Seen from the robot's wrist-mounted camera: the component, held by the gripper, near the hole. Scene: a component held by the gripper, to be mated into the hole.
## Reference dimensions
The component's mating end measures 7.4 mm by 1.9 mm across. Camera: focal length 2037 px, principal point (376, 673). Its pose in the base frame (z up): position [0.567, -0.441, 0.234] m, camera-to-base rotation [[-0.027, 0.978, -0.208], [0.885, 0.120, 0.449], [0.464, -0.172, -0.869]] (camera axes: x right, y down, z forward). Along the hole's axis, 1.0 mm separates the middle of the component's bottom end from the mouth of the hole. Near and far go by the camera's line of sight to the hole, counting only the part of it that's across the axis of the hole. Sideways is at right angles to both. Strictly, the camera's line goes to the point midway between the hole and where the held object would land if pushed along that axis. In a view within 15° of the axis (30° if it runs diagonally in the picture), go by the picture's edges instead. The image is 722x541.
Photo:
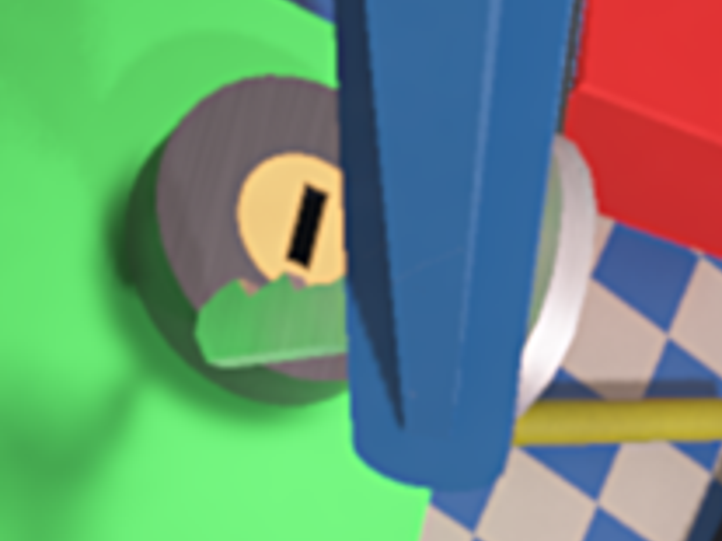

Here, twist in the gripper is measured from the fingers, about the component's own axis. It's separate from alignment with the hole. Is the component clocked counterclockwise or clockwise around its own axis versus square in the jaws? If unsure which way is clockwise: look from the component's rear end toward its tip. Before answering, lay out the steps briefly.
Across its tip, its midline runs from (204, 337) to (209, 312)
Square in the fingers, that would run from (202, 336) to (211, 313)
So it's rolled about 11° counterclockwise
Answer: counterclockwise

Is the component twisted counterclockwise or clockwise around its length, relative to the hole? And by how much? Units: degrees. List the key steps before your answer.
Across its tip, its midline runs from (204, 337) to (209, 312)
Matched to the hole, that would run from (203, 336) to (211, 313)
So it's rolled about 9° counterclockwise
Answer: 9 degrees counterclockwise

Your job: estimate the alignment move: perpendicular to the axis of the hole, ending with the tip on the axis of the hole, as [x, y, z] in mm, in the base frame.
[-11.8, 9.6, 0.0]

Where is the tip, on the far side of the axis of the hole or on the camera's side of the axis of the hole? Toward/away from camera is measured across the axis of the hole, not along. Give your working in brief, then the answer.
Tip at (207, 324), hole at (307, 226)
Gap along the axis ≈ 1.0 mm
Pushed straight in, it lands at (202, 328)
Its miss has a component of 145.0 px towards the camera
Scale that way ≈ 9.57 px/mm
Offset = 145.0 / 9.57 = 15.2 mm
Answer: camera's side

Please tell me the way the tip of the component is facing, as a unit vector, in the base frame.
[-0.21, -0.14, -0.97]

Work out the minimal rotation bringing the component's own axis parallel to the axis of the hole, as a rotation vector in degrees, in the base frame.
[8, -12, 0]

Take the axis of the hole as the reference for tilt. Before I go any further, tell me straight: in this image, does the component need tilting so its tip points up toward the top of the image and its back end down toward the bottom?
No
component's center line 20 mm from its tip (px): (333, 304)
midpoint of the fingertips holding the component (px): (465, 283)
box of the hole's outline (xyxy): [283, 181, 329, 271]
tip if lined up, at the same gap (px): (311, 222)
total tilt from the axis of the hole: 15 degrees
